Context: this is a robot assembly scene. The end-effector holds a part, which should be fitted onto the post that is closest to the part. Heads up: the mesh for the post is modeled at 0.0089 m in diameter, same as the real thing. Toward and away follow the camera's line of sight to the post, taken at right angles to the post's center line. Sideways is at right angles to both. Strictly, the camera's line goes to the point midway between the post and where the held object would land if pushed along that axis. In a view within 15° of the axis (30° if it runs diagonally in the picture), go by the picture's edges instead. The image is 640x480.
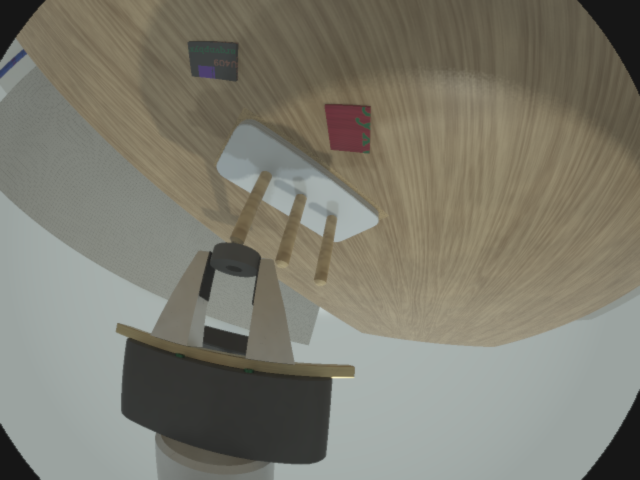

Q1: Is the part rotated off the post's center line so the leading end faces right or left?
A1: left

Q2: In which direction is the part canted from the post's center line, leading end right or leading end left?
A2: left

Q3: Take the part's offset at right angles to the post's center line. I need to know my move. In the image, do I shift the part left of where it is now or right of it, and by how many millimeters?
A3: Left of it, 3.0 mm

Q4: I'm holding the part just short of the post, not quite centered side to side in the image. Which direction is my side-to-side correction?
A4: Leftward.
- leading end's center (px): (237, 253)
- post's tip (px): (235, 243)
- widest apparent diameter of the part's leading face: 48 px
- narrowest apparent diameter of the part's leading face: 18 px
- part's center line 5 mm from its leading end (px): (235, 261)
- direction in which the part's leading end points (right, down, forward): [0.07, -0.89, 0.46]
